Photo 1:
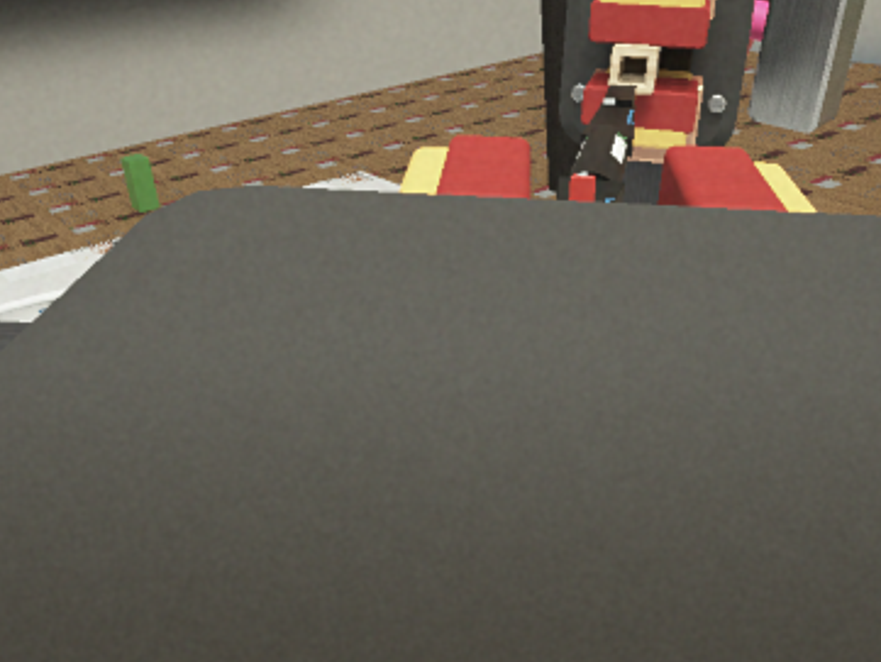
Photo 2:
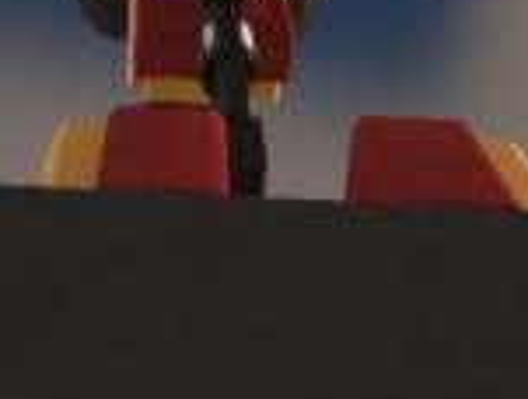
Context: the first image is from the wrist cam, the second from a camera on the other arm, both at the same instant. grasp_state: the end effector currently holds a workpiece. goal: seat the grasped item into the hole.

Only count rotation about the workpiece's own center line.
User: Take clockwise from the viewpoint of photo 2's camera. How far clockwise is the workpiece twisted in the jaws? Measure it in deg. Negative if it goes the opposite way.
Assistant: 0.7
